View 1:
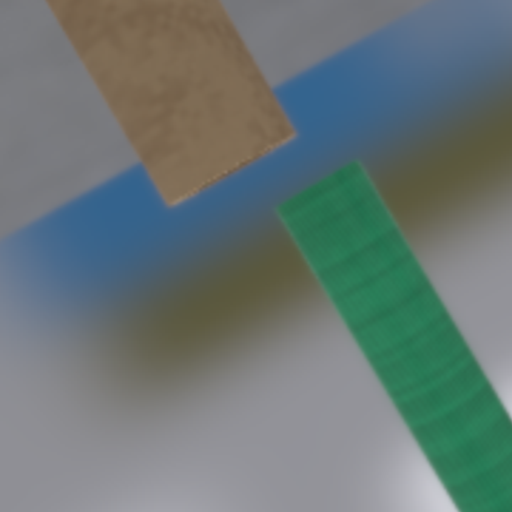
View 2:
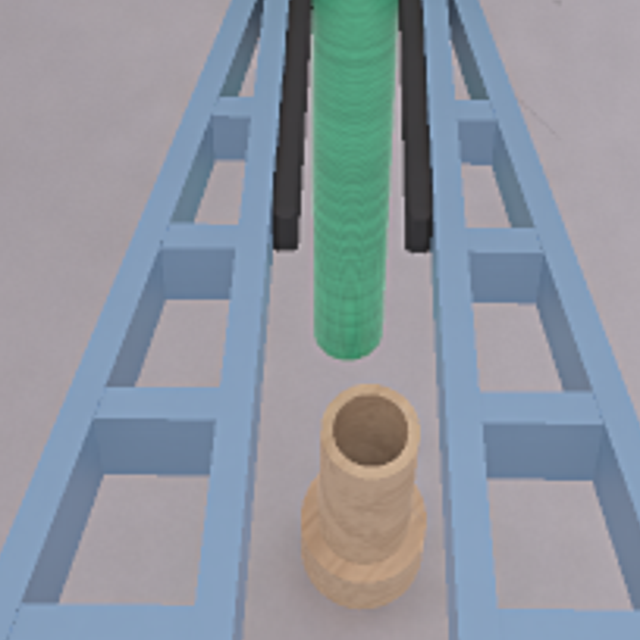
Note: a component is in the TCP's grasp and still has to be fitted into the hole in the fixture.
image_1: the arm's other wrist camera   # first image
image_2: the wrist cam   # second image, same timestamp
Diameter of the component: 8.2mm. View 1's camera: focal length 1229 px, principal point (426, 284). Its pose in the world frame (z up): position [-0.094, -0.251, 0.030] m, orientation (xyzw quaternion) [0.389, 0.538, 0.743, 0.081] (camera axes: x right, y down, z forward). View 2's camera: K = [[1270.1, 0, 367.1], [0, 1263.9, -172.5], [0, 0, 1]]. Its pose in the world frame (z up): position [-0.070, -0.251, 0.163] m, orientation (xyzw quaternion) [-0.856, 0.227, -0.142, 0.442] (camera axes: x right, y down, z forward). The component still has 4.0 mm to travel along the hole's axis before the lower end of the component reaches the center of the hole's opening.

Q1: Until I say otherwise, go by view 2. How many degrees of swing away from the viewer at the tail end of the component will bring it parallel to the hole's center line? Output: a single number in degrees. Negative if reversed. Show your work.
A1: Leading end at (348, 328)
50 mm back along its center line: (355, 18)
If it were straight, that would be at (365, 15)
The difference has a component of 3.3 px toward the viewer
At about 7.28 px/mm, that's 3.3 / 7.28 = 0.5 mm
Its tail end leans asin(0.5 / 50) = 1° that way, so its leading end points away from the viewer
Answer: 1
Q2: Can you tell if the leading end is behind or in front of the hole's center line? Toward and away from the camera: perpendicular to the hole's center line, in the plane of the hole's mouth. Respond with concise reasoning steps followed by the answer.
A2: View 2: leading end at (348, 328), hole at (370, 429)
View 1: leading end at (316, 183), hole at (232, 170)
Let g be the gap along the axis, d the offset away from view 2's camera, and s the offset to the right in view 2
s ≈ -3.3 mm
In view 2 it looks 10.5 mm out along the axis: 0.5 g + 0.87 d + 0.02 s = 10.5
In view 1 it looks 4.3 mm out along the axis: 1.0 g + 0.04 d + 0.01 s = 4.3
Solving: g = 3.9 mm, d = 9.9 mm
Answer: Behind
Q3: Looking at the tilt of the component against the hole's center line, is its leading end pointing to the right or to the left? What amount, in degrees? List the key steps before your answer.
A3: Leading end at (348, 328)
50 mm back along its center line: (355, 18)
If it were straight, that would be at (365, 15)
The difference has a component of 10.2 px to the left
At about 10.56 px/mm, that's 10.2 / 10.56 = 1.0 mm
Its tail end leans asin(1.0 / 50) = 1° that way, so its leading end points to the right
Answer: Right, 1 degree
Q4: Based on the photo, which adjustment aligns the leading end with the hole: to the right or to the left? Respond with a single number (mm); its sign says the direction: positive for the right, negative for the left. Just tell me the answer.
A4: 3.3
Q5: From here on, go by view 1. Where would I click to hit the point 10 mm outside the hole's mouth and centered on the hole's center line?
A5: (299, 284)
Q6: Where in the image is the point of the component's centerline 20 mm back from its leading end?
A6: (437, 385)
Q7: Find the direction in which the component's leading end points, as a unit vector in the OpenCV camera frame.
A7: [-0.51, -0.86, -0.11]
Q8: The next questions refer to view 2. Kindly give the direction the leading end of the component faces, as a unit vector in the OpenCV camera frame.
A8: [-0.02, 0.82, 0.58]
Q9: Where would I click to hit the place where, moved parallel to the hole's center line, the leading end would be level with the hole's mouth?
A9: (347, 348)
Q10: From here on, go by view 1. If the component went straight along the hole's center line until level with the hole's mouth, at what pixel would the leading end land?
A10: (292, 141)
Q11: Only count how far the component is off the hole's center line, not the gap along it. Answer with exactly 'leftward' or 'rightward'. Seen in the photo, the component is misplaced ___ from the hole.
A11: rightward
